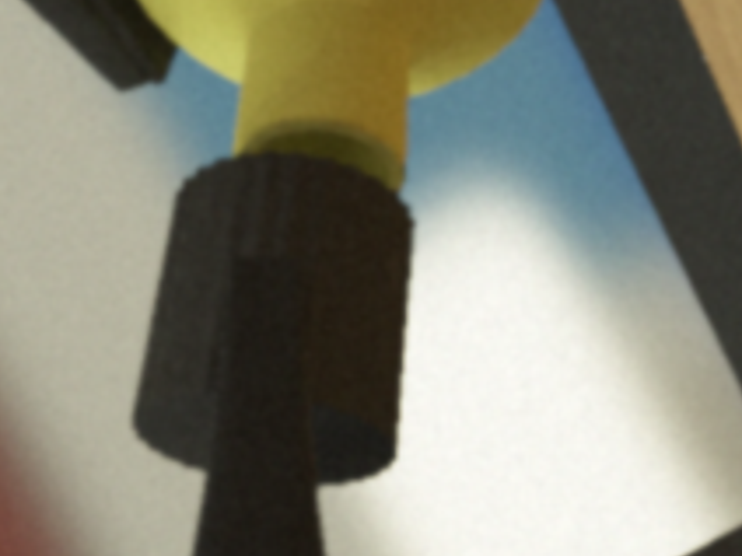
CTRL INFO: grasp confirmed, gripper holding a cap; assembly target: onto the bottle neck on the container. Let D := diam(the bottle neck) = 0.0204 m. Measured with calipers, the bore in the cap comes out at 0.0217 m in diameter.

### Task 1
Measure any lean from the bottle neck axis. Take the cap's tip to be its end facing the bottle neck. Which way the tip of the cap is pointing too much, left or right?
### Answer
It points too much to the right.
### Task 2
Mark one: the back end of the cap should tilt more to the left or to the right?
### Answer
right
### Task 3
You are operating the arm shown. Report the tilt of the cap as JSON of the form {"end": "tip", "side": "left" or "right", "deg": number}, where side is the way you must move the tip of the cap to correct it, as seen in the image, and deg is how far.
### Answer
{"end": "tip", "side": "left", "deg": 2.1}
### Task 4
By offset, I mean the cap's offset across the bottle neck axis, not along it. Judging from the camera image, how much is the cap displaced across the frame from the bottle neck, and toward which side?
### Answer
2.2 mm toward the left
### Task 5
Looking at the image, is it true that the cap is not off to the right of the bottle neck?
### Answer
Yes
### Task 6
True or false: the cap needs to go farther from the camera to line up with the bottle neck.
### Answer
True
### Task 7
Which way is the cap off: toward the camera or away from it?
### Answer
Toward the camera, 3.7 mm.
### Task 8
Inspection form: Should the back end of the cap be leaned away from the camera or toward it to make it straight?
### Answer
The back end should be leaned 2.7° toward the camera.
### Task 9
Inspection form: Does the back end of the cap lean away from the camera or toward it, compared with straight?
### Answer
The back end leans 2.7° away from the camera.
